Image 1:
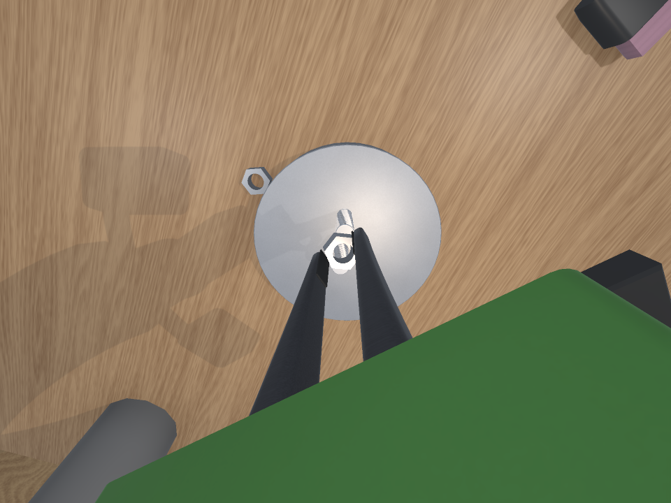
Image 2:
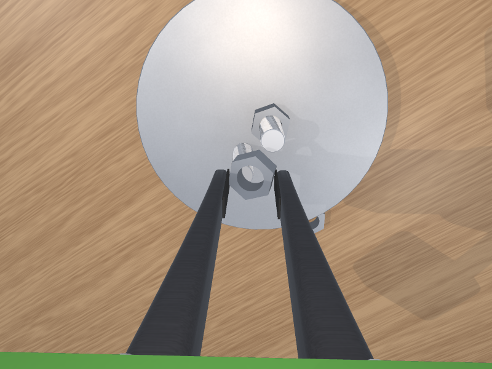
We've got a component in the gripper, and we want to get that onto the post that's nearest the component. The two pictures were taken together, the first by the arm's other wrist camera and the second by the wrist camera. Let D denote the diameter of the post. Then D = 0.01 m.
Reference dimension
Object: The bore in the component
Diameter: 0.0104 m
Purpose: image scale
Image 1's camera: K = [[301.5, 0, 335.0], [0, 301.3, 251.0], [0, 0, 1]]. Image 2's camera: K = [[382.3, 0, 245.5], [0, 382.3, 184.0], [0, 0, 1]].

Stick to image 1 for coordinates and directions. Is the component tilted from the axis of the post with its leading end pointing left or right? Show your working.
Leading end at (340, 248)
10 mm back along its center line: (343, 254)
If it were straight, that would be at (340, 256)
The difference has a component of 3.5 px right
At about 2.09 px/mm, that's 3.5 / 2.09 = 1.7 mm
Its rear end leans asin(1.7 / 10) = 10° that way, so its leading end points left
Final answer: Left
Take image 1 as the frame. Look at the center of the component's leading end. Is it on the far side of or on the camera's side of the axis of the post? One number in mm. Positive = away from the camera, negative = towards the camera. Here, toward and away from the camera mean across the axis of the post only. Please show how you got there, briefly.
Image 1: leading end at (340, 248), post at (345, 233)
Image 2: leading end at (254, 170), post at (241, 175)
Let g be the gap along the axis, d the offset away from image 1's camera, and s the offset to the right in image 1
s ≈ -2.3 mm
In image 1 it looks 7.7 mm out along the axis: 0.33 g + 0.94 d + 0.02 s = 7.7
In image 2 it looks -2.3 mm out along the axis: 0.37 g - 0.82 d - 0.43 s = -2.3
Solving: g = 5.3 mm, d = 6.4 mm
Final answer: +6.4
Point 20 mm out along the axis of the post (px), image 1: (345, 247)
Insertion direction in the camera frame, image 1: [0.02, -0.39, 0.92]
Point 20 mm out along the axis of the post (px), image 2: (239, 195)
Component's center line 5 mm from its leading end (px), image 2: (252, 175)
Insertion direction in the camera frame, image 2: [0.02, -0.39, 0.92]
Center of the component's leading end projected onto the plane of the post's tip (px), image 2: (254, 166)
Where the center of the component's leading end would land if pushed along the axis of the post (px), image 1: (340, 244)
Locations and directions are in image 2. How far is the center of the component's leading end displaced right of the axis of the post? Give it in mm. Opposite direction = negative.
+5.2
